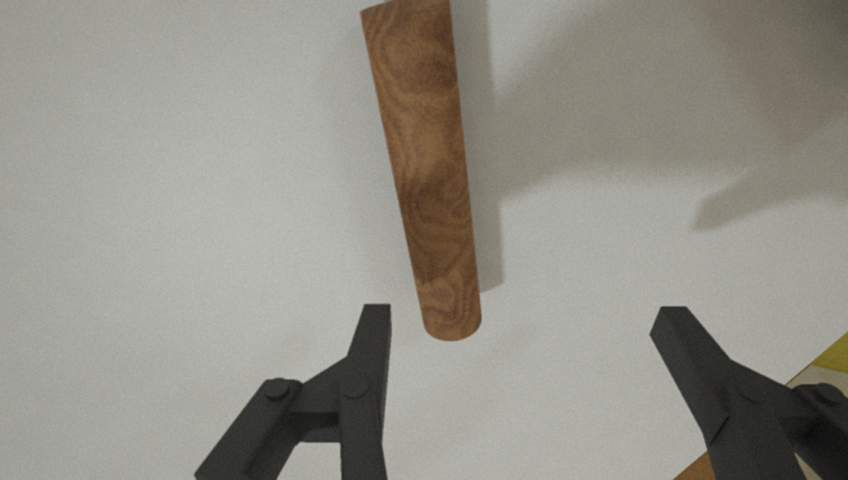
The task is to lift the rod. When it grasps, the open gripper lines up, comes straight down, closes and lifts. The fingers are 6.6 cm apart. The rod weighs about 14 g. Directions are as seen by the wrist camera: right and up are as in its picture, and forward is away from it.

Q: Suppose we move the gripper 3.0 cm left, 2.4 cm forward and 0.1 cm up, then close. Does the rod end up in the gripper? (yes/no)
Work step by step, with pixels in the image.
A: Open fingertips: (297, 302) and (515, 304)
Their height above the table: 0.8 cm
Way in: clear.
The fingers overlap it by 1.0 cm from their tips.
Width at the pads: 1.8 cm
Once gripped, the pads press on it head-on.
Weight: about 14 g
Center of mass: (433, 195), 3.9 cm horizontally from the middle of where it's gripped
The pads can hold that.
Answer: yes
